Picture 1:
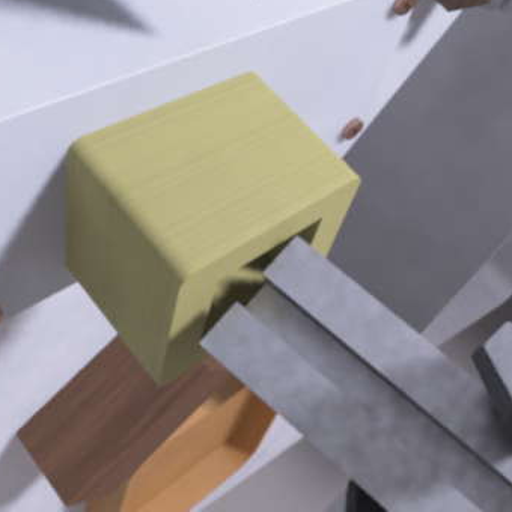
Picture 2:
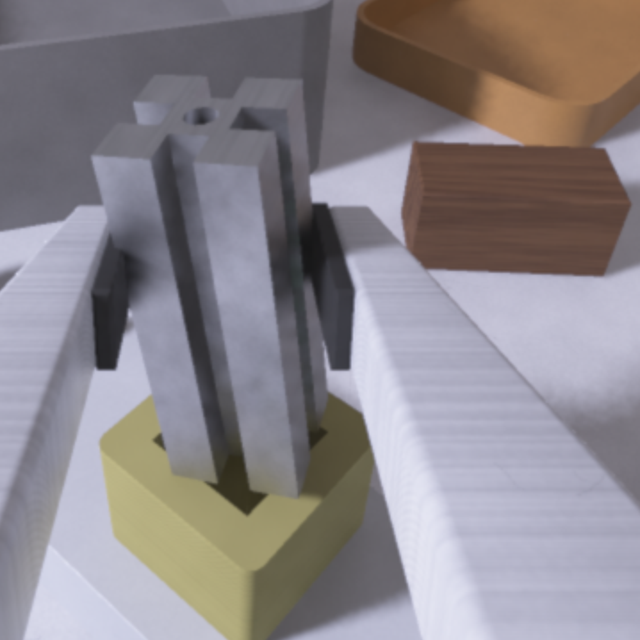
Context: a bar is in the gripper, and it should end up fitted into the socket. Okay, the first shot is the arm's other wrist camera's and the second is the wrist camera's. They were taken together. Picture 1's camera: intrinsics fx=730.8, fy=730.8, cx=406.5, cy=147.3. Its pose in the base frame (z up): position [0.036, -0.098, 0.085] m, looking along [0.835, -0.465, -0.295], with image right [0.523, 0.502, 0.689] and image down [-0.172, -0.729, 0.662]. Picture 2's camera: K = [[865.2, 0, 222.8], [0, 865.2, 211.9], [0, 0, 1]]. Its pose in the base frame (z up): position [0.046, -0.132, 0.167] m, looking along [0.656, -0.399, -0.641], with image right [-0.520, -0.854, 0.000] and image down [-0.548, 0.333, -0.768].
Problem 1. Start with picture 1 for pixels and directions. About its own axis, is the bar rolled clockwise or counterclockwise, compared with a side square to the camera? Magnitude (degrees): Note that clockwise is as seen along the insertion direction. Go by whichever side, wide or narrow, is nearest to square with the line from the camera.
Clockwise, 5 degrees
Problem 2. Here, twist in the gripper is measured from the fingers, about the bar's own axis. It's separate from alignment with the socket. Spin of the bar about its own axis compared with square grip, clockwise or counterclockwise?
Clockwise
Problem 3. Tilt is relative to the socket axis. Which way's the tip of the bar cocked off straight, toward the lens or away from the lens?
Toward
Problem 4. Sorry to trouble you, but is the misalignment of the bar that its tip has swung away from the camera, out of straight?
No
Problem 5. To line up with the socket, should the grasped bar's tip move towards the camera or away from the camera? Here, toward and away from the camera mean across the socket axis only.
Away
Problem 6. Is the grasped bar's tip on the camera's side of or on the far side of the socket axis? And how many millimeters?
Camera's side, 1.2 mm
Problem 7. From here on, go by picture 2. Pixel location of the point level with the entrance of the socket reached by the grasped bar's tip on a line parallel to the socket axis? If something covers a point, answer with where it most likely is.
(252, 445)
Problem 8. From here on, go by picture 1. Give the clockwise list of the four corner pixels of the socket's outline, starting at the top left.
(217, 281), (323, 216), (294, 283), (198, 348)
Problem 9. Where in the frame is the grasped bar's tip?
(258, 303)
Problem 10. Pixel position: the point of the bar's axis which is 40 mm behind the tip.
(465, 479)
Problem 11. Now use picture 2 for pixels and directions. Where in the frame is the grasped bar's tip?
(252, 435)
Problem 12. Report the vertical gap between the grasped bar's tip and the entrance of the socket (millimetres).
2.7 mm
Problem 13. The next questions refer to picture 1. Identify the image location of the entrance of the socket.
(260, 282)
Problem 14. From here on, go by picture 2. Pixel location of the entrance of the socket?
(240, 436)
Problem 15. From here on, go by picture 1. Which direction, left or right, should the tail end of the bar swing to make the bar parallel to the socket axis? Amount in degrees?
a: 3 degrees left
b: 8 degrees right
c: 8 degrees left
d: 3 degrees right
c
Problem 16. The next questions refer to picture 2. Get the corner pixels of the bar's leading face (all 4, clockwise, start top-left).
(213, 379), (328, 397), (298, 499), (172, 474)
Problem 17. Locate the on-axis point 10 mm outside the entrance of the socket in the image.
(241, 397)
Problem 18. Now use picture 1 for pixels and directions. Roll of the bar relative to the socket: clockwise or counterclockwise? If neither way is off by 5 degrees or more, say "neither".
Counterclockwise
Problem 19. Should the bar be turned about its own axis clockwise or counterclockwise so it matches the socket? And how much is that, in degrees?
Clockwise, 24 degrees
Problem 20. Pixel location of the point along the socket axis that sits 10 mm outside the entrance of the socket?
(301, 329)
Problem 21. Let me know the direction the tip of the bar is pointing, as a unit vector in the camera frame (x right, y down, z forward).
[-0.78, -0.58, 0.22]
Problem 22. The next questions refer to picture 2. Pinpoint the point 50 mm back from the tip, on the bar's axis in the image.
(209, 172)
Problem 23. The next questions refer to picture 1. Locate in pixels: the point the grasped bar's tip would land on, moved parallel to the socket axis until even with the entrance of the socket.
(247, 290)
